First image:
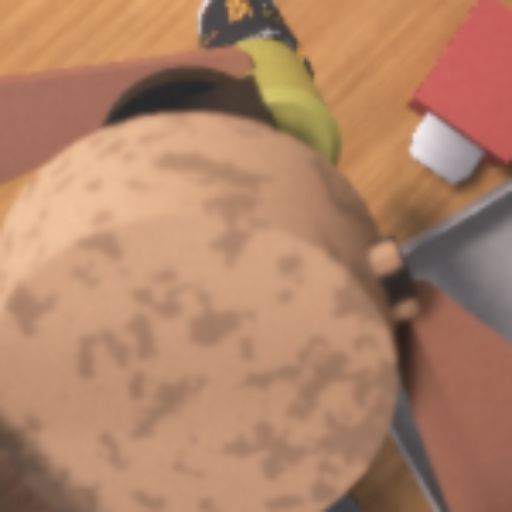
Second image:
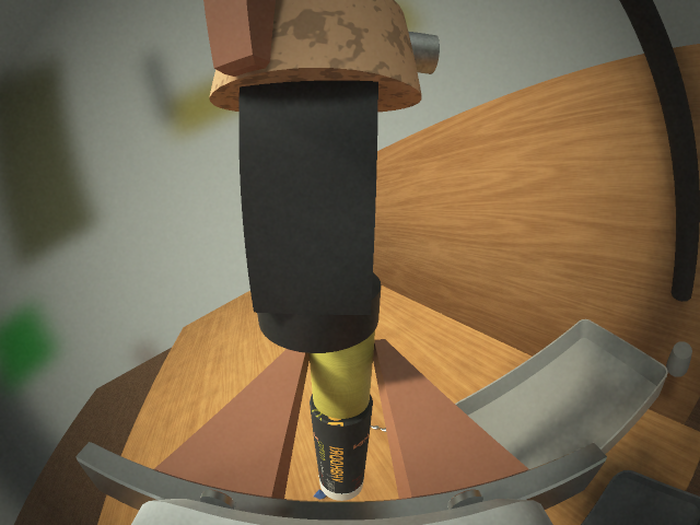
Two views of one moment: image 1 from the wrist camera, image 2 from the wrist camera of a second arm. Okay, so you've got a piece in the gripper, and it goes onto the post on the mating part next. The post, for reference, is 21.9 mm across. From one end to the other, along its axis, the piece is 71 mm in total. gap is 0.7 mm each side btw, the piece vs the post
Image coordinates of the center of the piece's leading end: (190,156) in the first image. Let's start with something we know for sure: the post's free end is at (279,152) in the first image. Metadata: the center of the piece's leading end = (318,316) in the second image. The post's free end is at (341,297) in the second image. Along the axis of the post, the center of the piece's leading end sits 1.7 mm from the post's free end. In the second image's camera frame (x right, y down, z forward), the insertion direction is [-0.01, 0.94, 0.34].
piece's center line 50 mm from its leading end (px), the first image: (190,296)
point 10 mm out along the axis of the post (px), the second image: (341,266)

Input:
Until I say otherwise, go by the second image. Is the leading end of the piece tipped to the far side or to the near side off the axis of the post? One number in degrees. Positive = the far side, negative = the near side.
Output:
0.0
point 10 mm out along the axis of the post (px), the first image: (285,172)
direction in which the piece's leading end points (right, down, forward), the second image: [-0.01, 0.94, 0.34]

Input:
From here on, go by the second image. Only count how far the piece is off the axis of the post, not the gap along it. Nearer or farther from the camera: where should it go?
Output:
farther
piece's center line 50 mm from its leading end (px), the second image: (315,108)
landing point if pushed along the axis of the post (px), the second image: (318,321)
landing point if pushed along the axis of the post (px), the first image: (190,152)

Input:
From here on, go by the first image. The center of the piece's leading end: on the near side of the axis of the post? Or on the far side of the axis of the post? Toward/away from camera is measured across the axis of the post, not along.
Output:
near side
